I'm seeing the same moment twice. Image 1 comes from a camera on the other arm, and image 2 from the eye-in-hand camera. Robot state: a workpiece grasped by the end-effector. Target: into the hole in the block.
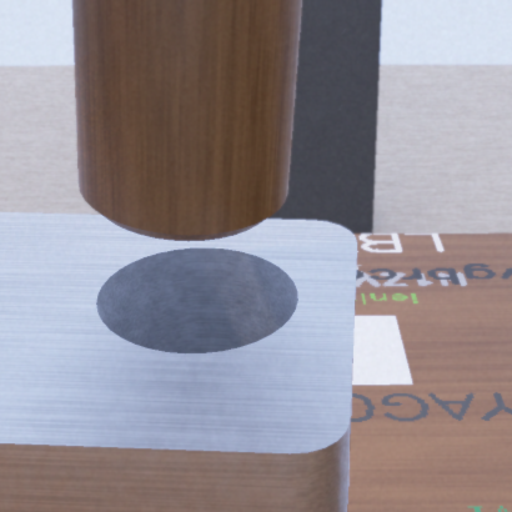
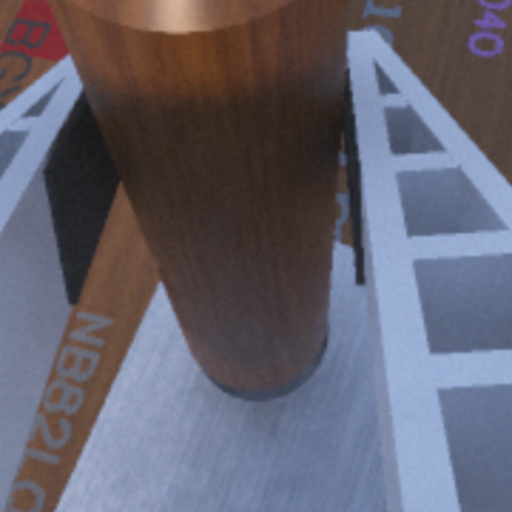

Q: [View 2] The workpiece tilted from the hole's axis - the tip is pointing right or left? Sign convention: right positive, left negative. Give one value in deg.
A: -1
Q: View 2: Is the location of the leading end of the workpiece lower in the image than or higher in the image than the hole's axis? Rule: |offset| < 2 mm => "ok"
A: ok
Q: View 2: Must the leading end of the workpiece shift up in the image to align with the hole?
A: yes
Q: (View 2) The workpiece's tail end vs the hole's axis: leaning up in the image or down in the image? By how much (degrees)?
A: up, 4 deg
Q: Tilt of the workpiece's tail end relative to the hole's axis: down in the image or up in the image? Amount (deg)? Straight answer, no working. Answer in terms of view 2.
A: up, 4 deg
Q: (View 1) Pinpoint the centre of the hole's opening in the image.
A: (197, 297)
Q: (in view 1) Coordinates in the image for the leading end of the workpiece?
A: (183, 197)
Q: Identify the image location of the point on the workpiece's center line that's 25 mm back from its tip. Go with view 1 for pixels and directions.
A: (187, 15)
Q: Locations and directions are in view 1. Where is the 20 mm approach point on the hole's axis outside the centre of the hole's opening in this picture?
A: (190, 170)
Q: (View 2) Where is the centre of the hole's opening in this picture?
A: (260, 327)
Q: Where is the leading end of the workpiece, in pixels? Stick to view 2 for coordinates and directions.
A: (256, 316)
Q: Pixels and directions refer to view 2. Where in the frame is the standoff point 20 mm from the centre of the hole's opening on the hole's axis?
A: (254, 305)
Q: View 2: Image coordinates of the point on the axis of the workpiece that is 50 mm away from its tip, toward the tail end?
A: (242, 220)
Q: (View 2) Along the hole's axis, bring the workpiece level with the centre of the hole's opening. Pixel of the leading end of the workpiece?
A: (261, 333)
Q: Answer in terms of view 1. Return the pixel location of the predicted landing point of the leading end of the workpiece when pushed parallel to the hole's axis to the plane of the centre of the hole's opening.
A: (189, 299)
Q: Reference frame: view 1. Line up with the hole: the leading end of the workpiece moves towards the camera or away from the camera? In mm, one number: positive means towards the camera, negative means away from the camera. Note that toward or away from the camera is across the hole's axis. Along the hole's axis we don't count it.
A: -0.4
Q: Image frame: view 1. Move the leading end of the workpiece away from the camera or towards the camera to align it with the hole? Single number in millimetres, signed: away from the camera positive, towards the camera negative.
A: +0.4
